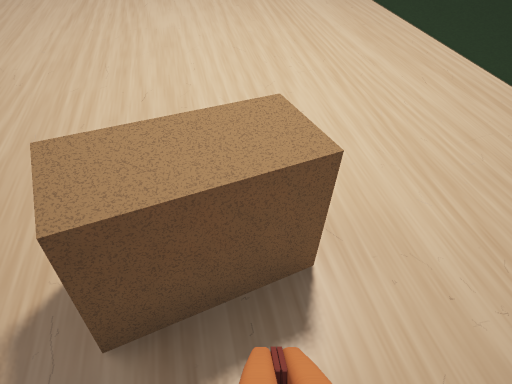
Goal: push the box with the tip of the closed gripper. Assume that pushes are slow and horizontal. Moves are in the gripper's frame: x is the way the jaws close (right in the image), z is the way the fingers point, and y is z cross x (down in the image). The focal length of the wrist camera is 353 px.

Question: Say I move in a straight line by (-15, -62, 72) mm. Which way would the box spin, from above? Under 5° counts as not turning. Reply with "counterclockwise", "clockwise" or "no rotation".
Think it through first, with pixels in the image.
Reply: The push goes from (275, 354) to (238, 174).
In the image, it goes mostly up.
The center of mass is at (196, 215). Projected to the push's height, it's at (196, 206).
The push's line passes right of the center of mass.
Pushing up, right of the center of mass, turns it counterclockwise.
Answer: counterclockwise

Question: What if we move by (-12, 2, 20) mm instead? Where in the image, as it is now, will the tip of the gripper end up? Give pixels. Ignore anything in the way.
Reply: (241, 334)

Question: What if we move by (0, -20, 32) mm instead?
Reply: (269, 272)

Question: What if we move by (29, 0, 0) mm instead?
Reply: (360, 355)

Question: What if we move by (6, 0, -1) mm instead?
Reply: (295, 358)
